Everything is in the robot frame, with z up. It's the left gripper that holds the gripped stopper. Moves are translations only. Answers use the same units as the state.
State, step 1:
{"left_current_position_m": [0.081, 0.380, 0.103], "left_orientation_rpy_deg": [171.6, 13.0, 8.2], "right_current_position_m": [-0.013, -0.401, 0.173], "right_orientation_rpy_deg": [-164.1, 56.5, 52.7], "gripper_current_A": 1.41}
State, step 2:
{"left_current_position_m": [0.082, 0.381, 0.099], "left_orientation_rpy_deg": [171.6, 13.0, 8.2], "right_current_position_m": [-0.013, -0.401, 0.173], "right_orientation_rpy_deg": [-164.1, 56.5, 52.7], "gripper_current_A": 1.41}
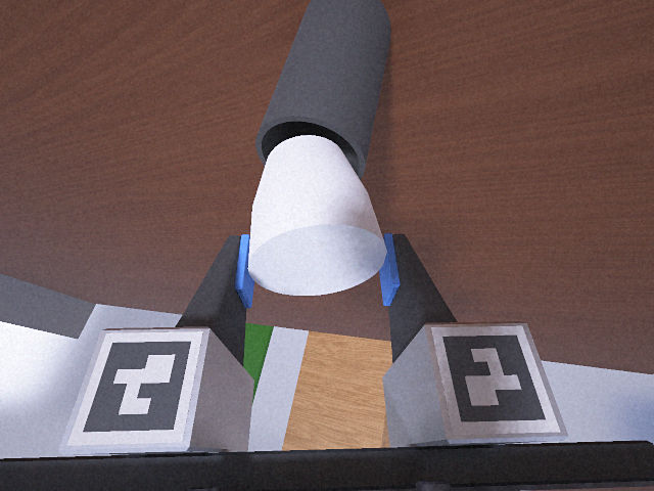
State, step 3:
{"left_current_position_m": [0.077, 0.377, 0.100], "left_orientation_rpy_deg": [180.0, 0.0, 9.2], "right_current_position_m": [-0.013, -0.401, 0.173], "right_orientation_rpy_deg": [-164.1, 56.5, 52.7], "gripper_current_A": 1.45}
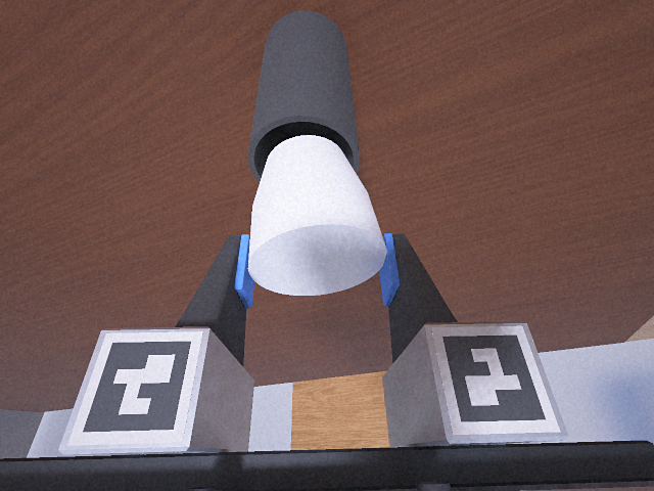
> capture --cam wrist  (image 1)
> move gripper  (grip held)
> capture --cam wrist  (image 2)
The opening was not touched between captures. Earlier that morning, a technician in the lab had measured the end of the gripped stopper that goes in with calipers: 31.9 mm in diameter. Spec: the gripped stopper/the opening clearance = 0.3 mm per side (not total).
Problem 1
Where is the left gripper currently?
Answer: [0.077, 0.377, 0.100]

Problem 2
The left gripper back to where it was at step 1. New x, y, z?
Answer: [0.081, 0.380, 0.103]

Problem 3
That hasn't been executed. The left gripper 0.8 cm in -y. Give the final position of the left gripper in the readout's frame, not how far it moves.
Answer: [0.077, 0.369, 0.100]
